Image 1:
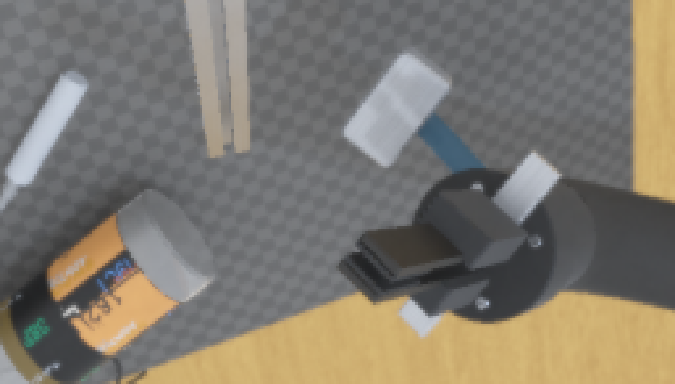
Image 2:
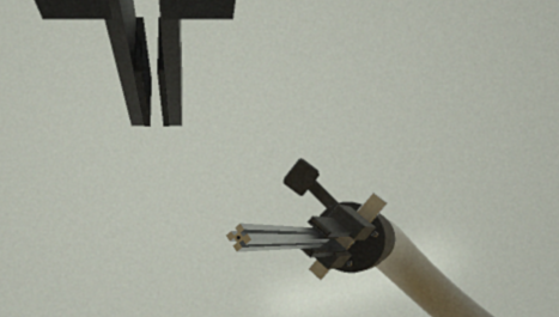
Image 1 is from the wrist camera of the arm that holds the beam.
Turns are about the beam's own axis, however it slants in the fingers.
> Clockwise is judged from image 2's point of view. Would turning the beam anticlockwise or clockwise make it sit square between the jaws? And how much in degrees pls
anticlockwise, 12 degrees
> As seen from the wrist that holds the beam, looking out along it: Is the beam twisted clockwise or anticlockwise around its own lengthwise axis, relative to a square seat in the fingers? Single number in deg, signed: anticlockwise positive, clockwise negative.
12
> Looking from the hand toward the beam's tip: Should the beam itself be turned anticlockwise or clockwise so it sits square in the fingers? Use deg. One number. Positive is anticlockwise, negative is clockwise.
-12
